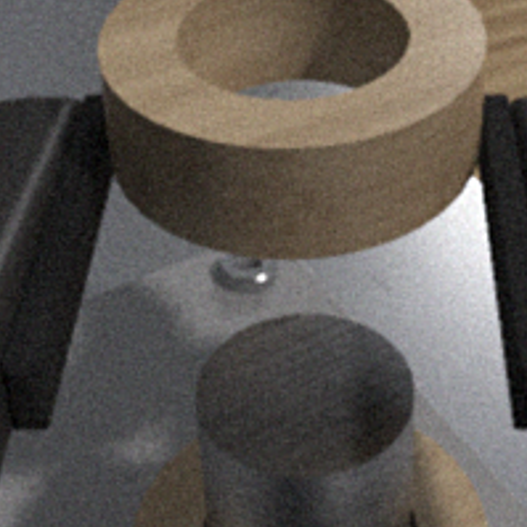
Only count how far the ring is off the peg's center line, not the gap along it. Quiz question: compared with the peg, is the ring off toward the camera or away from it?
Away from it

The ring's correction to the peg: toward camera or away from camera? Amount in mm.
Toward camera, 14.6 mm.

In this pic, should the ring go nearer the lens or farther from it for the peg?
Nearer
